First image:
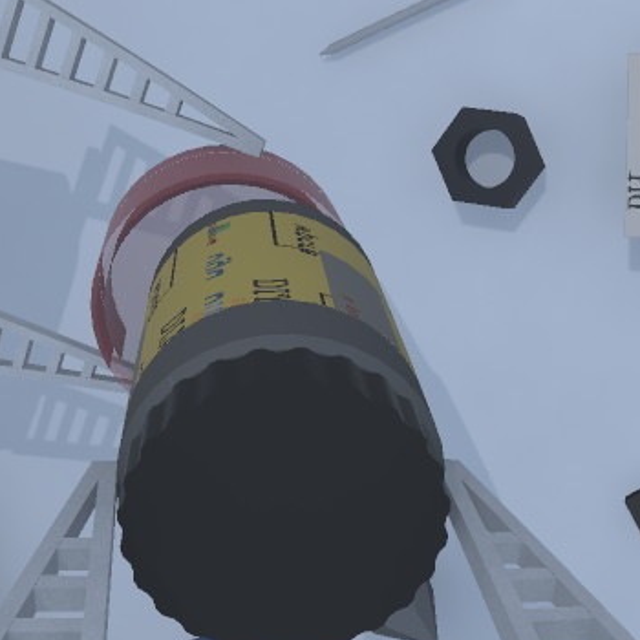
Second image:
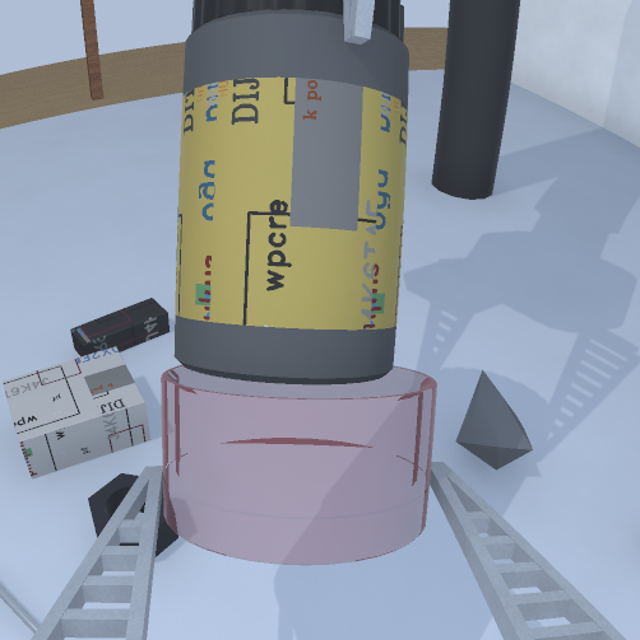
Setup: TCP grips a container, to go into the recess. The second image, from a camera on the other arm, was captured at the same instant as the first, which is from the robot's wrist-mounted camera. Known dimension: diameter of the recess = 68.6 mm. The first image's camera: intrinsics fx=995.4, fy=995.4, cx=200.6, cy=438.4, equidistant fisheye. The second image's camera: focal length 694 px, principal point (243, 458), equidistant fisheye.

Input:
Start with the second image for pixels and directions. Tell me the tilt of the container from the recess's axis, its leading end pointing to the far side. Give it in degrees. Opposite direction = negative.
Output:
1

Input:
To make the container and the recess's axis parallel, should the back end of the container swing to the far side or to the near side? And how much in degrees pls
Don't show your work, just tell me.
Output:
far side, 1 degree

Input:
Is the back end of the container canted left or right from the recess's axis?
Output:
right

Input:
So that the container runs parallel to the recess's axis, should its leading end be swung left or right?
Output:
right

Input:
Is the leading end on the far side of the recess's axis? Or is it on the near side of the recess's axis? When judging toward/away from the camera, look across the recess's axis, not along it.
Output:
far side

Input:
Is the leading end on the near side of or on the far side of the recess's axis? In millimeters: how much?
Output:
far side, 8 mm
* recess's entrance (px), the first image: (229, 309)
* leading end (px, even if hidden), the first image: (264, 308)
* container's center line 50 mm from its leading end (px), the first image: (272, 389)
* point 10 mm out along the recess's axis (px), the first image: (231, 322)
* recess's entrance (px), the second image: (299, 374)
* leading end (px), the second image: (283, 365)
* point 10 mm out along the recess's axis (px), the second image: (300, 338)
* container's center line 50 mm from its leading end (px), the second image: (291, 190)
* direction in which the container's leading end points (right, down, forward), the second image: [-0.04, 0.96, 0.29]
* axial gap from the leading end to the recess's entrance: 1 mm
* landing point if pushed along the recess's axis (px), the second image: (283, 369)
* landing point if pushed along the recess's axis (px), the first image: (264, 306)
